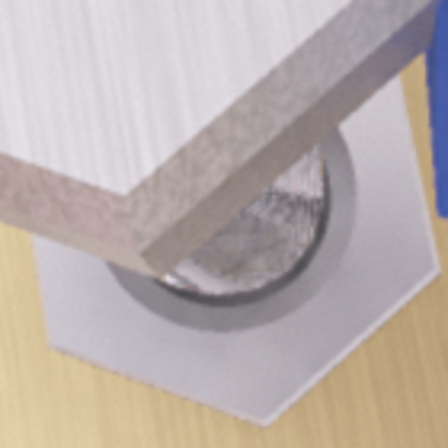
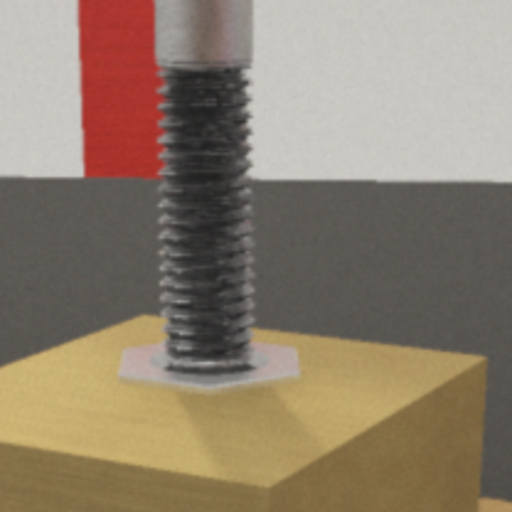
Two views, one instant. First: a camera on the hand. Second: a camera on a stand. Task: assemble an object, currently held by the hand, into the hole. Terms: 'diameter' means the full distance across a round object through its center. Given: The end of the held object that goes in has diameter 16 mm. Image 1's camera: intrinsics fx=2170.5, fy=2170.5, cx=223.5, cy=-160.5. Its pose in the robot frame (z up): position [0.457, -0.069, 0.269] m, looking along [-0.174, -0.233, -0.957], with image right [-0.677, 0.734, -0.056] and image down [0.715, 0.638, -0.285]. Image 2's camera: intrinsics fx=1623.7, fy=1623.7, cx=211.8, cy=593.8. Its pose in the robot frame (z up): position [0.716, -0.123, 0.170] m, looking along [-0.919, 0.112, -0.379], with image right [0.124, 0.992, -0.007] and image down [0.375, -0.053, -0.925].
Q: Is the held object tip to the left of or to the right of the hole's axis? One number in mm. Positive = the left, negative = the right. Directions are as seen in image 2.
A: 0
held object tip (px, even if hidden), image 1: [221, 191]
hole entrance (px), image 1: [222, 194]
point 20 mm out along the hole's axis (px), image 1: [205, 156]
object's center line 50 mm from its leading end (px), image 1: [165, 69]
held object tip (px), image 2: [208, 358]
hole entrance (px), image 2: [209, 359]
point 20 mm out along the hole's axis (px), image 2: [208, 241]
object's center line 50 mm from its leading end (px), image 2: [204, 49]
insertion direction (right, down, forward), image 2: [0.01, 0.93, 0.38]
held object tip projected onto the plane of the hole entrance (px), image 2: [208, 359]
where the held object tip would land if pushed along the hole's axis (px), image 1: [221, 191]
